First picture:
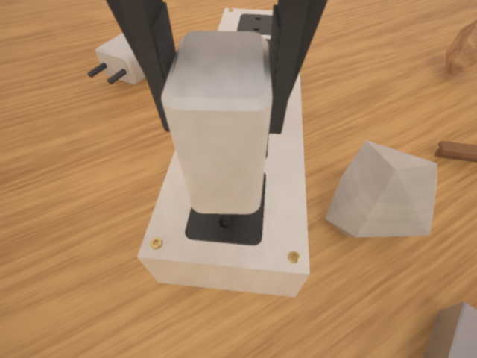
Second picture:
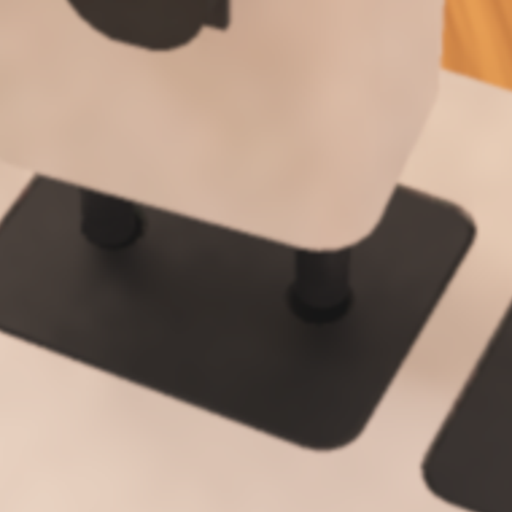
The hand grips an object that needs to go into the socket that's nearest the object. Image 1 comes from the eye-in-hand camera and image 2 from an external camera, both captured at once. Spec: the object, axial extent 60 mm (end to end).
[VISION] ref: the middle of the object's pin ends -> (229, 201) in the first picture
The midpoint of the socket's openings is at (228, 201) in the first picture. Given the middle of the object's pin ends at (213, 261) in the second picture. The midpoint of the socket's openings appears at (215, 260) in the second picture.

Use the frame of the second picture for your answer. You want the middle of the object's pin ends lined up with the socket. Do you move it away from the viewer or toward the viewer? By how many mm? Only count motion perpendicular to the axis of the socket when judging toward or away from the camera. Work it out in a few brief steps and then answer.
The second picture: tip at (213, 261), socket at (215, 260)
The first picture: tip at (229, 201), socket at (228, 201)
Let g be the gap along the axis, d the offset away from the second picture's camera, and s the offset to the right in the second picture
s ≈ -0.1 mm
In the second picture it looks 0.0 mm out along the axis: 0.67 g + 0.74 d = 0.0
In the first picture it looks 0.2 mm across the axis (right is positive): -0.96 d - 0.28 s = 0.2
Solving: g = 0.2 mm, d = -0.2 mm
Answer: Away, 0.2 mm
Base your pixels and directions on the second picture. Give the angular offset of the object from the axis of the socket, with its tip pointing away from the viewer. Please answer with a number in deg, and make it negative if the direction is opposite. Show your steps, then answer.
Tip at (213, 261)
20 mm back along its center line: (211, 88)
If it were straight, that would be at (211, 88)
The difference has a component of 0.1 px away from the viewer
At about 8.89 px/mm, that's 0.1 / 8.89 = 0.0 mm
Its rear end leans asin(0.0 / 20) = 0° that way
Answer: 0
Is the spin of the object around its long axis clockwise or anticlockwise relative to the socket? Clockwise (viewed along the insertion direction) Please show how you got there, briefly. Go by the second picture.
Across its tip, its midline runs from (85, 224) to (346, 298)
Matched to the socket, that would run from (90, 216) to (341, 307)
So it's rolled about 5° anticlockwise
Answer: Anticlockwise
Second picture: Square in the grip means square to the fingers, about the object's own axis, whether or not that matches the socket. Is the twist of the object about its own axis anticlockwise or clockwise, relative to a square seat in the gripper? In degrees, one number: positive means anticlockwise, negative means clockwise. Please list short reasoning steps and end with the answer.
Across its tip, its midline runs from (85, 224) to (346, 298)
Square in the fingers, that would run from (85, 224) to (346, 298)
So it's rolled about 0°
Answer: 0
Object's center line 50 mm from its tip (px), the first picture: (222, 96)
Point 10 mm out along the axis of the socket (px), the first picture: (227, 187)
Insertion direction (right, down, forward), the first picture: [-0.02, 0.60, 0.80]
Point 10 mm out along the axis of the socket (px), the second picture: (214, 177)
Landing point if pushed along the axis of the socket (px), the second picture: (213, 262)
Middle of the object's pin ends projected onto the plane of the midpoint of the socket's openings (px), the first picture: (229, 201)
